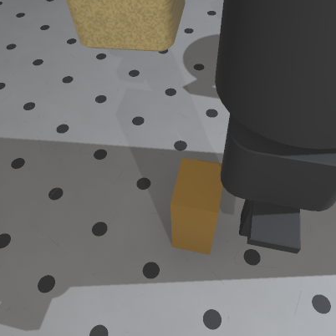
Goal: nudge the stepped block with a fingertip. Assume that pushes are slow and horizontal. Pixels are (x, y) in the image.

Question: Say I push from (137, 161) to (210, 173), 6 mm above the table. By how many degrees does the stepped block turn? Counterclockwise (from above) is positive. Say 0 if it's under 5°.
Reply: -26
